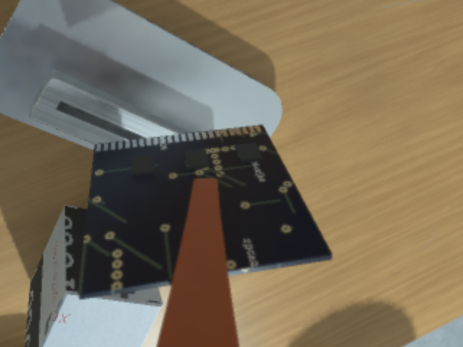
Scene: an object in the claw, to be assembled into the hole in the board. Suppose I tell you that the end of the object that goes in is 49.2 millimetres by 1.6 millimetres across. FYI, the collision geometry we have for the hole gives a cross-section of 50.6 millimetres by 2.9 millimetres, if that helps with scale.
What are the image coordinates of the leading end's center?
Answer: x=180, y=135
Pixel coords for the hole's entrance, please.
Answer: x=133, y=137
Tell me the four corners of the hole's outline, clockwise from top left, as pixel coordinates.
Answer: x=60, y=100, x=201, y=161, x=196, y=168, x=55, y=109
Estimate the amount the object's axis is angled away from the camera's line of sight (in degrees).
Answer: 34
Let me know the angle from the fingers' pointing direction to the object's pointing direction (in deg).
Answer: 11
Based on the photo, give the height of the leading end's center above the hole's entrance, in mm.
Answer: 12
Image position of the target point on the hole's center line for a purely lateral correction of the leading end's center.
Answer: x=139, y=156
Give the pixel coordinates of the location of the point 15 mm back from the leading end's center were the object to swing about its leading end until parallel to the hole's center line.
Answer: x=195, y=162
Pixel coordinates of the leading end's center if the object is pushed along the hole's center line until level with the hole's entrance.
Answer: x=171, y=118
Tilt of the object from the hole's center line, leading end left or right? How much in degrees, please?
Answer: 9° right
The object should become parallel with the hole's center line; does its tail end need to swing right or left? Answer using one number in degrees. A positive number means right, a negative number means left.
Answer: 9
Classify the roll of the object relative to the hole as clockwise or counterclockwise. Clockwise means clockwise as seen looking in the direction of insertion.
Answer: Counterclockwise
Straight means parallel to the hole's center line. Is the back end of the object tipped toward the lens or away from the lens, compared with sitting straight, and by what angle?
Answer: Away from the lens, 3°
